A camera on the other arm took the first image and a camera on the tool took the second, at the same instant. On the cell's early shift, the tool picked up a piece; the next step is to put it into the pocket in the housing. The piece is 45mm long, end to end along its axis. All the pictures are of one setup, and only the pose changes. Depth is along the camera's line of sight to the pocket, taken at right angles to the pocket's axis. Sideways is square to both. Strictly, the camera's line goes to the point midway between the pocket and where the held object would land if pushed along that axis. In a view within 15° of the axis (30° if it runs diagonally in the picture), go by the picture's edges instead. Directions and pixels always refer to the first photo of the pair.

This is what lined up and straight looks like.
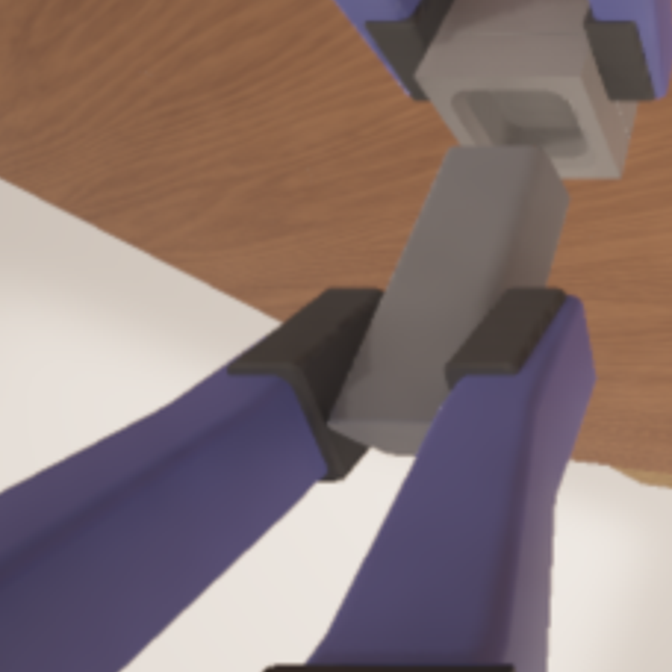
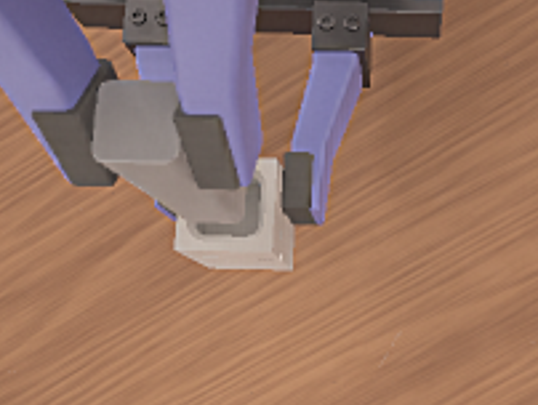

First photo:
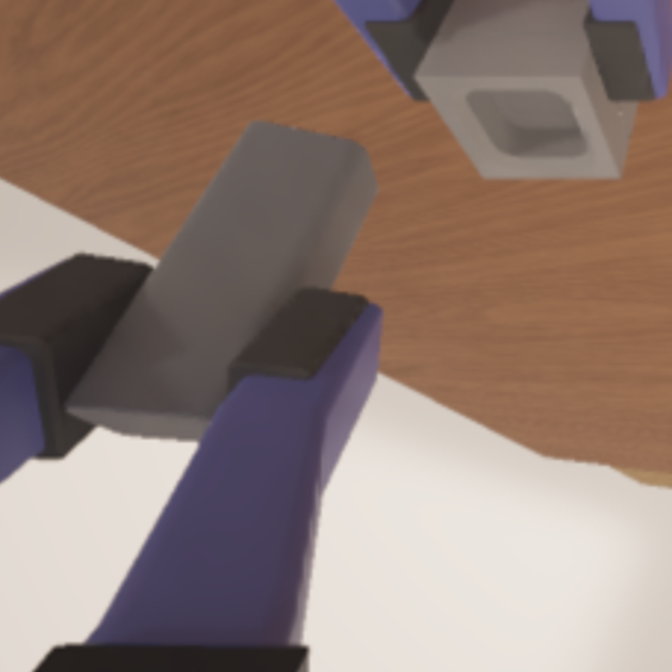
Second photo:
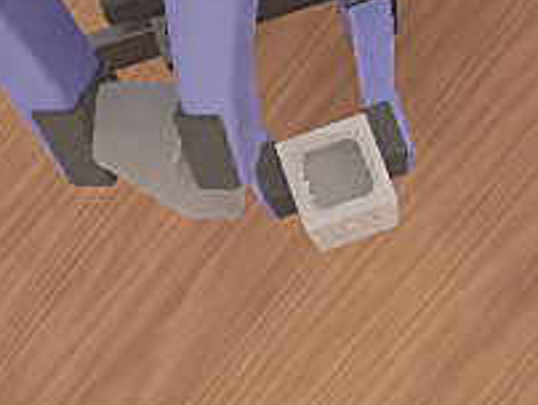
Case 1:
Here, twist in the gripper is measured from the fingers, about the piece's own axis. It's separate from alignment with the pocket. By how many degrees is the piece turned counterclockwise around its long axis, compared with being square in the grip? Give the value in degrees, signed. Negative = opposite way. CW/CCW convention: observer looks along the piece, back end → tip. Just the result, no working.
0.0
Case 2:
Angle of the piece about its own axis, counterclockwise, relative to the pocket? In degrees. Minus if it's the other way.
-21.7
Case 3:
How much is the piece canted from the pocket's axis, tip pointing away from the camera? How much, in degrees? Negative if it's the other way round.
-2.1
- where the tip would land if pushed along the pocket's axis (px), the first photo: (341, 120)
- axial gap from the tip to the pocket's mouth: 9 mm

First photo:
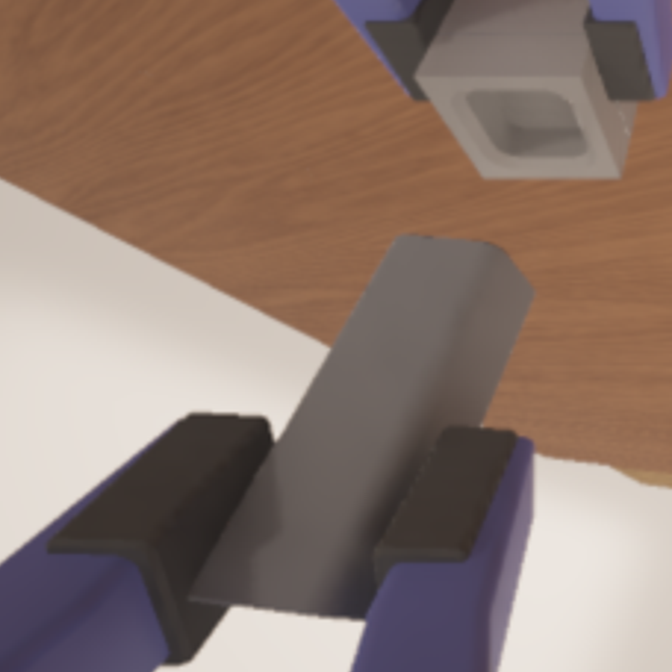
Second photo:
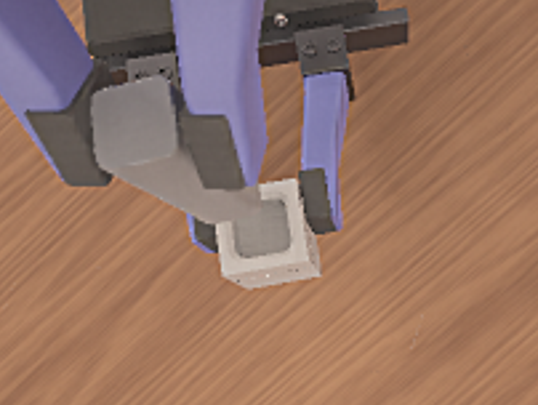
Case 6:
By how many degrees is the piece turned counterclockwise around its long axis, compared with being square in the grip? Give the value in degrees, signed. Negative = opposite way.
12.4
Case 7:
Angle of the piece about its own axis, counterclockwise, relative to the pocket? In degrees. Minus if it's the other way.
0.4
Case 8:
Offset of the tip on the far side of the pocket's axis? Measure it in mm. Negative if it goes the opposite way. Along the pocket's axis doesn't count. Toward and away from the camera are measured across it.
-2
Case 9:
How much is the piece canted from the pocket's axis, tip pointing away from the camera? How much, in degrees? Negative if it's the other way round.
-3.4
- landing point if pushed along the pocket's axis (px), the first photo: (521, 123)
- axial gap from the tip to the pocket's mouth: 30 mm
